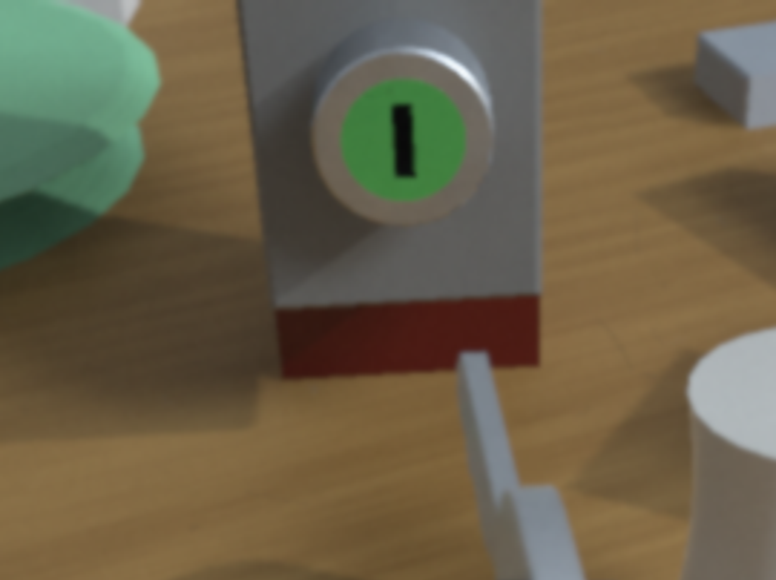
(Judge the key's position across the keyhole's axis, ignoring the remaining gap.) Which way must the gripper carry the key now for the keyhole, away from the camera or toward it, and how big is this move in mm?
Away from the camera, 3.0 mm.
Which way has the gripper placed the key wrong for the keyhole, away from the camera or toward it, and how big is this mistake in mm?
Toward the camera, 3.0 mm.
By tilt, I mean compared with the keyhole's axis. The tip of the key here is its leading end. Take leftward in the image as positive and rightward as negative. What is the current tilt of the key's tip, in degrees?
4°
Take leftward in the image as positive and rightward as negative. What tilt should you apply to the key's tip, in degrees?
-4°
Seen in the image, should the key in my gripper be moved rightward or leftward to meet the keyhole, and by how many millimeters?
Leftward, 4.6 mm
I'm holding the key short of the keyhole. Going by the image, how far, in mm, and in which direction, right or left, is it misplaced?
4.6 mm, right
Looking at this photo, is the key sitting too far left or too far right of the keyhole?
It's sitting too far right.
